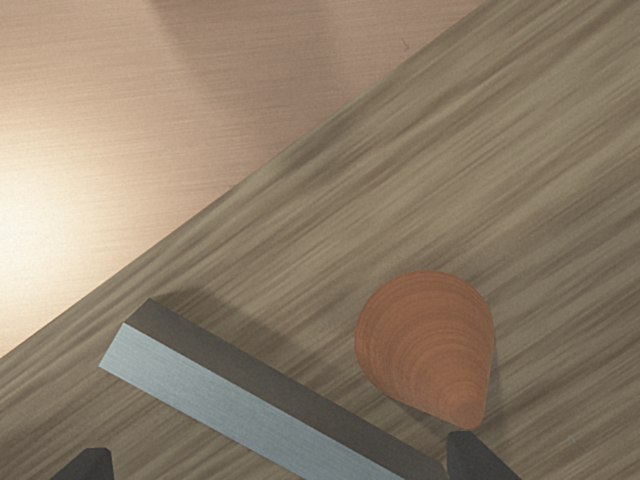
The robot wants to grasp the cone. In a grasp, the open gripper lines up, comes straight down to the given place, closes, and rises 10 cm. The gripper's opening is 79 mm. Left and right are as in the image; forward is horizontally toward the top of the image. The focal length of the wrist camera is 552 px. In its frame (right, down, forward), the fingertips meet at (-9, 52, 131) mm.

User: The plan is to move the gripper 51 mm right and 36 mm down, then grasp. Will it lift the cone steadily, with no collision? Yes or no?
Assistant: Yes

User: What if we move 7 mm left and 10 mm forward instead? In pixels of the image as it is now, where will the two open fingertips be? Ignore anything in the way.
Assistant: (77, 426) and (416, 411)
